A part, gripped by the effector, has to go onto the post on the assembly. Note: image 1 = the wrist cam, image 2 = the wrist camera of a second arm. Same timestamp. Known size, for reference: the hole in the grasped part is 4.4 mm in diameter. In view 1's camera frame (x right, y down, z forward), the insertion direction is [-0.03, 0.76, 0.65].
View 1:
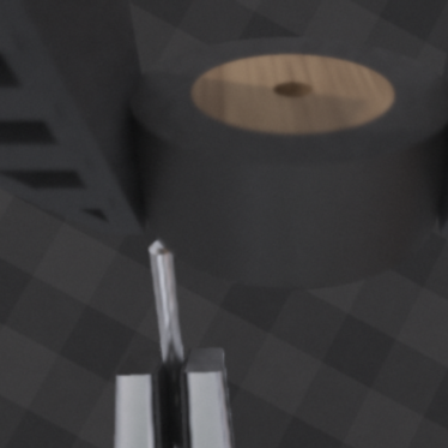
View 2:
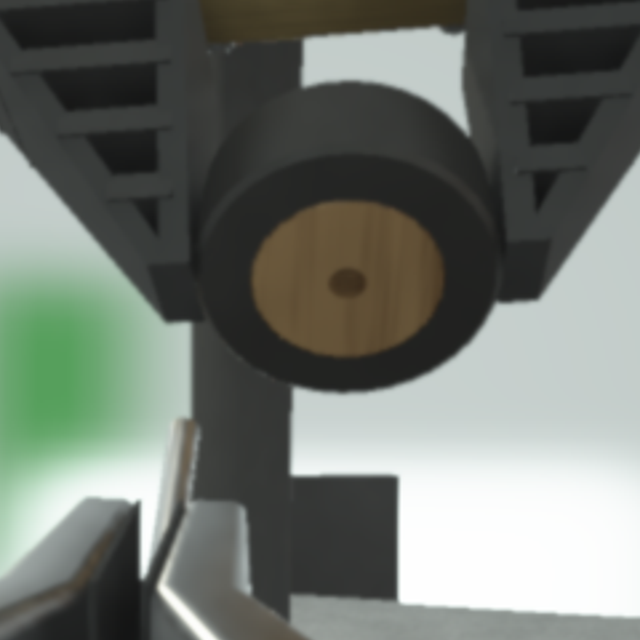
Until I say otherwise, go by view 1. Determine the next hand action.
Move the part 18 mm left and 11 mm farther from the camera. Then slide it straight on.
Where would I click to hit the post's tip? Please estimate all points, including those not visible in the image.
x=160, y=244
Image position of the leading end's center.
x=291, y=206
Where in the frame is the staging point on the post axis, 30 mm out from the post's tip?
x=136, y=31
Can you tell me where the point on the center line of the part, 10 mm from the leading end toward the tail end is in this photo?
x=292, y=130
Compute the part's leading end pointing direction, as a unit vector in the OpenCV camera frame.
[-0.01, 0.76, 0.65]
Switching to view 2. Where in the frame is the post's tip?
x=184, y=424
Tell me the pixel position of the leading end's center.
x=347, y=283
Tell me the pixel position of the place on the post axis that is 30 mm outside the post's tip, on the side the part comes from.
x=208, y=270
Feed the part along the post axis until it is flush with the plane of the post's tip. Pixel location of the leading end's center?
x=347, y=354
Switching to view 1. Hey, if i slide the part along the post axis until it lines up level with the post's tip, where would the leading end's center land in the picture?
x=288, y=287
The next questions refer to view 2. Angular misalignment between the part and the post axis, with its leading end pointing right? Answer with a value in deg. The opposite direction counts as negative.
1
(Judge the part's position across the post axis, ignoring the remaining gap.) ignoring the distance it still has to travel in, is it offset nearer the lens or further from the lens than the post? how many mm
nearer the lens, 12 mm
